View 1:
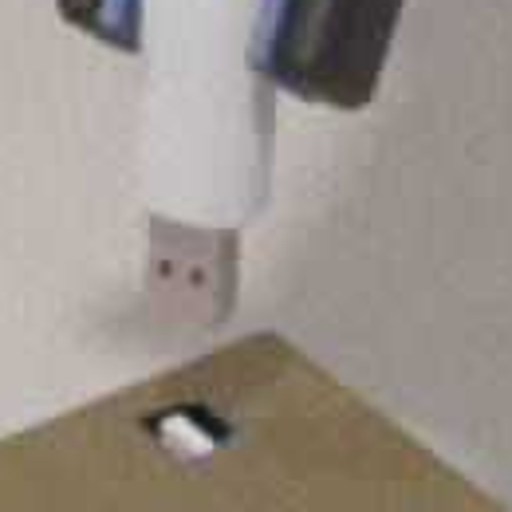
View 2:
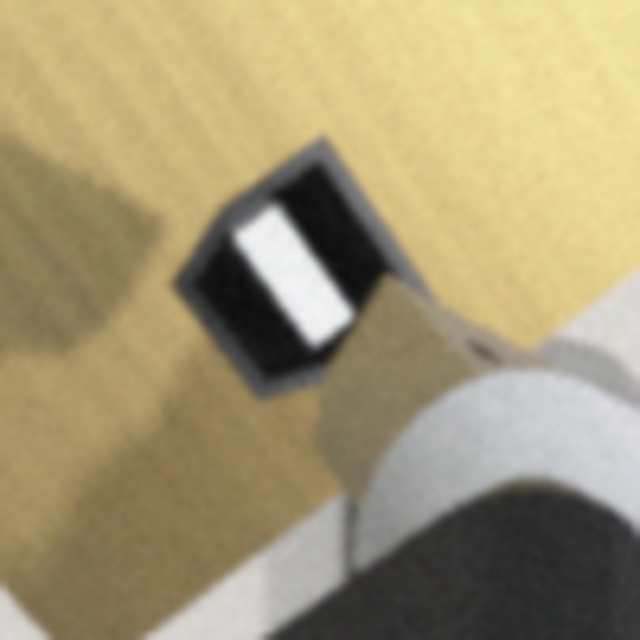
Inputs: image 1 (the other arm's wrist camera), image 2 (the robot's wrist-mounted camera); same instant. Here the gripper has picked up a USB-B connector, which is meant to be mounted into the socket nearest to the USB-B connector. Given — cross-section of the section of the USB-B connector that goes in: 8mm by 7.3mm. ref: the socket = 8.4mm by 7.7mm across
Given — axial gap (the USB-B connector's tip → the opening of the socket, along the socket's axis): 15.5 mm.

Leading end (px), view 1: (195, 306)
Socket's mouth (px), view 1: (188, 428)
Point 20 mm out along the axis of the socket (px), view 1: (196, 269)
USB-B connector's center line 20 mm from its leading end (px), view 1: (205, 129)
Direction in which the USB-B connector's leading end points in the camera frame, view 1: [-0.02, 0.83, 0.55]
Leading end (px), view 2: (418, 394)
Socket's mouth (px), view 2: (300, 282)
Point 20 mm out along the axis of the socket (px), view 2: (461, 433)
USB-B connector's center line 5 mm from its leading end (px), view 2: (462, 445)
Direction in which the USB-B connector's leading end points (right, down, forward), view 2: [-0.48, -0.43, 0.77]
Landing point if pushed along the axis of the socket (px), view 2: (298, 281)
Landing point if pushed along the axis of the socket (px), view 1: (189, 428)
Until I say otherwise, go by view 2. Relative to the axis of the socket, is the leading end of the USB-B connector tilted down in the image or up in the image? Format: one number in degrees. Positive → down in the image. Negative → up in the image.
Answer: -4
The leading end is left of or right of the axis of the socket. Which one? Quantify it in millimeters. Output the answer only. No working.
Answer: 0.1 mm left
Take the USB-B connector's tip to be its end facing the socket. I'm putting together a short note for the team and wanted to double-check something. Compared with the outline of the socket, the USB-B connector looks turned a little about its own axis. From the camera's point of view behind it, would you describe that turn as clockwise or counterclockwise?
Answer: Counterclockwise
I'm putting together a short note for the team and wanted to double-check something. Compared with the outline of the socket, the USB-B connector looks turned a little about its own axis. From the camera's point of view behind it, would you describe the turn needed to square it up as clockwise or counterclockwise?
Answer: Clockwise
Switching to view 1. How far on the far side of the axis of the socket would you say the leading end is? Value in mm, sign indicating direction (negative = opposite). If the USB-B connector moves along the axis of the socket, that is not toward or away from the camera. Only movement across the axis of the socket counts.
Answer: 0.0
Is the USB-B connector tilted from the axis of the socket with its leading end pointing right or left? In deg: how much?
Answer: 0 degrees
